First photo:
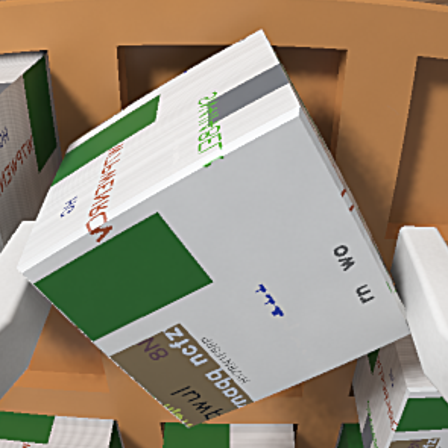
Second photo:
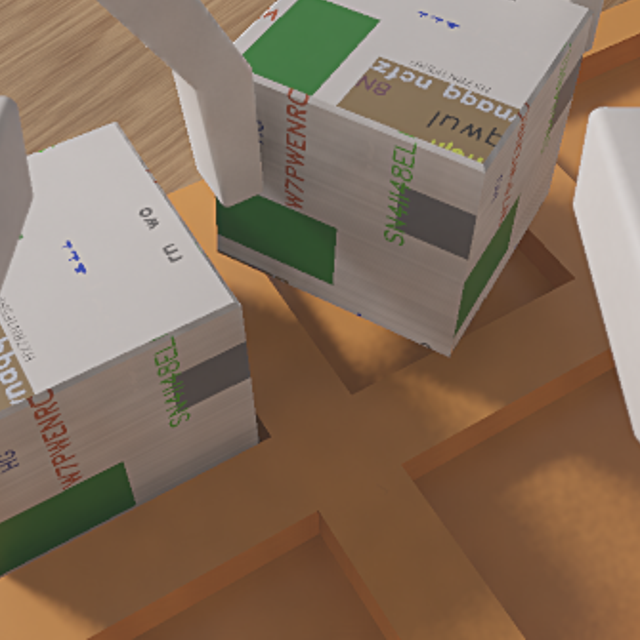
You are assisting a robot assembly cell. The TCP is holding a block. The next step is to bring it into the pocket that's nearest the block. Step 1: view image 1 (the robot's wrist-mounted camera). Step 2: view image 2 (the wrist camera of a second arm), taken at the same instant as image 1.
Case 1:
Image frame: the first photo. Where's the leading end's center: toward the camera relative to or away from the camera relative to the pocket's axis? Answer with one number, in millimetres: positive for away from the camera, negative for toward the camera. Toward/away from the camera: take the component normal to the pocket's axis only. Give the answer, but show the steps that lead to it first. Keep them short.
The first photo: leading end at [218, 170], pocket at [230, 148]
The second photo: leading end at [389, 224], pocket at [394, 245]
Let g be the gap along the axis, d the offset away from the first photo's camera, and s the offset to the right in the first photo
s ≈ -2.4 mm
In the first photo it looks 5.6 mm out along the axis: 0.43 g + 0.9 d + 0.02 s = 5.6
In the second photo it looks 4.5 mm out along the axis: 0.65 g - 0.66 d + 0.39 s = 4.5
Solving: g = 9.9 mm, d = 1.5 mm
Answer: 1.5

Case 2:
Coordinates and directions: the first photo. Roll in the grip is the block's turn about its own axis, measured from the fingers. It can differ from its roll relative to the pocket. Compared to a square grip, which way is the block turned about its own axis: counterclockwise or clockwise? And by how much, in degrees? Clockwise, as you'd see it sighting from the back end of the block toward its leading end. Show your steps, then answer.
Across its leading end, its midline runs from [135, 217] to [309, 122]
Square in the fingers, that would run from [116, 173] to [319, 169]
So it's rolled about 31° counterclockwise
Answer: Counterclockwise, 31 degrees

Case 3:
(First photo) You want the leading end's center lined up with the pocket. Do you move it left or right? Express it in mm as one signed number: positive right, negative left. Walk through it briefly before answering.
Leading end at [218, 170], pocket at [230, 148]
Gap along the axis ≈ 10.0 mm
Pushed straight in, it lands at [220, 152]
Its miss has a component of 9.4 px left
Scale that way ≈ 3.88 px/mm
Offset = 9.4 / 3.88 = 2.4 mm
Answer: 2.4

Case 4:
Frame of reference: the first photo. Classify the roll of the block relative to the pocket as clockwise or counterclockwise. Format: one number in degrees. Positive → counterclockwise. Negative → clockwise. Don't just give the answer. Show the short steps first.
Across its leading end, its midline runs from [135, 217] to [309, 122]
Matched to the pocket, that would run from [116, 173] to [319, 169]
So it's rolled about 31° counterclockwise
Answer: 31

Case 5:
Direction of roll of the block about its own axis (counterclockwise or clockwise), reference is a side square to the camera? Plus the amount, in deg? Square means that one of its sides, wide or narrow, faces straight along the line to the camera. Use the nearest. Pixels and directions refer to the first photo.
Counterclockwise, 26 degrees
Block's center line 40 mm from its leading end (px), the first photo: [227, 272]
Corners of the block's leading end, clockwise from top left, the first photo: [75, 143], [259, 33], [350, 199], [187, 280]
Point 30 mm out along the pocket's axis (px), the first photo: [226, 209]
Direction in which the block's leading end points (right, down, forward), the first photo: [-0.10, -0.60, 0.79]
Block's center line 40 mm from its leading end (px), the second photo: [406, 74]
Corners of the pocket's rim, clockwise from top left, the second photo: [222, 214], [429, 124], [575, 278], [351, 395]
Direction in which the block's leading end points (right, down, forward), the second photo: [-0.06, 0.72, 0.70]
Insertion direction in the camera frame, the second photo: [0.00, 0.69, 0.73]
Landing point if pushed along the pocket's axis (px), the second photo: [388, 254]

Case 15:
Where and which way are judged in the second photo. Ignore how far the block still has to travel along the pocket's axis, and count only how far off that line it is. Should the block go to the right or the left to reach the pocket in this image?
The right
